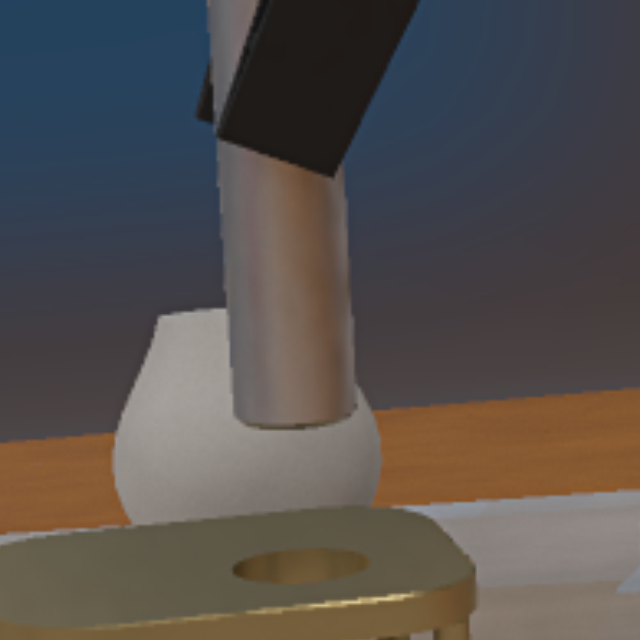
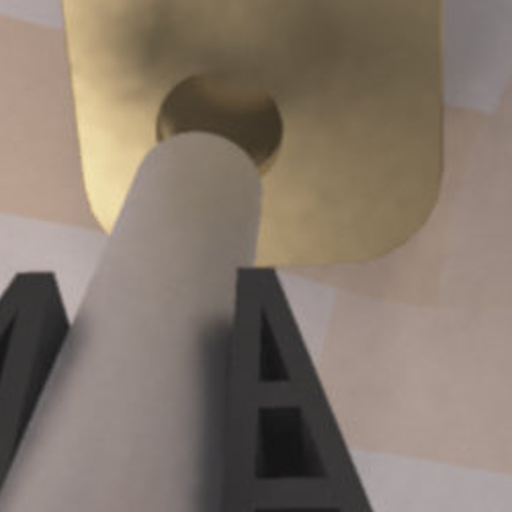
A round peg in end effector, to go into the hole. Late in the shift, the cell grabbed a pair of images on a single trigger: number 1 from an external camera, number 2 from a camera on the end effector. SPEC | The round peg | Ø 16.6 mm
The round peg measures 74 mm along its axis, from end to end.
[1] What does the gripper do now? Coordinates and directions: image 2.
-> It's lined up and straight, so push it straight in.
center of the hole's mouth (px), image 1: (301, 565)
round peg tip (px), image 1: (295, 418)
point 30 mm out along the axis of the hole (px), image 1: (288, 349)
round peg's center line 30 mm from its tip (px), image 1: (282, 197)
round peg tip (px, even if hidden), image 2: (198, 190)
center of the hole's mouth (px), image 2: (219, 132)
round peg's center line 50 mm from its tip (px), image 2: (136, 425)
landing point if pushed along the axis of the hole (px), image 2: (213, 134)
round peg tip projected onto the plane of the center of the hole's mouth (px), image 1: (304, 567)

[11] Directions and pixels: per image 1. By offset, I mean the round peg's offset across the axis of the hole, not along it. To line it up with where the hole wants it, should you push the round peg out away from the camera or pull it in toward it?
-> Push out

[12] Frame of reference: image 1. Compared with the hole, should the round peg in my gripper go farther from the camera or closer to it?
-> It should go farther from the camera.
